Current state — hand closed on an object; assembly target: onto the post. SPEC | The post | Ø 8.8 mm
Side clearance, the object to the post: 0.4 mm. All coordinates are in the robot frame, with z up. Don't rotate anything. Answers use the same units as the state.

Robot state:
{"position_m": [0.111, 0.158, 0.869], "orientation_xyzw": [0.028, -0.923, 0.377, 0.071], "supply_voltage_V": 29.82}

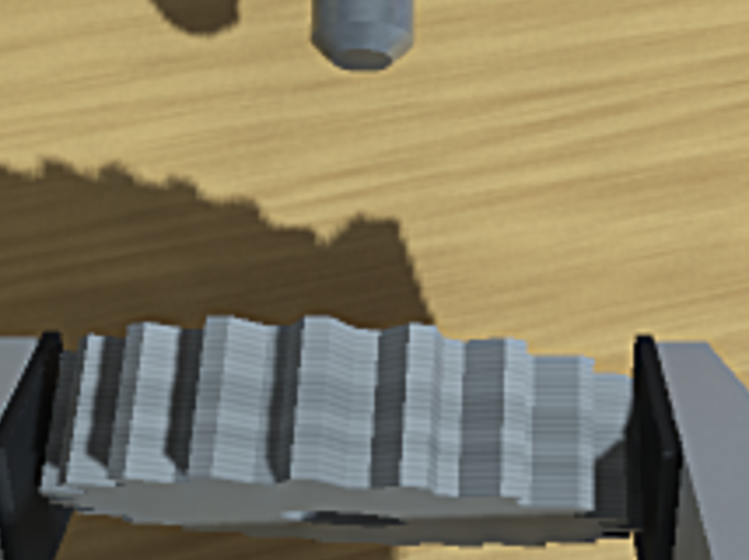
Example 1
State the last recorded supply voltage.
29.82 V

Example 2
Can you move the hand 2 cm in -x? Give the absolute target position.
[0.091, 0.158, 0.869]
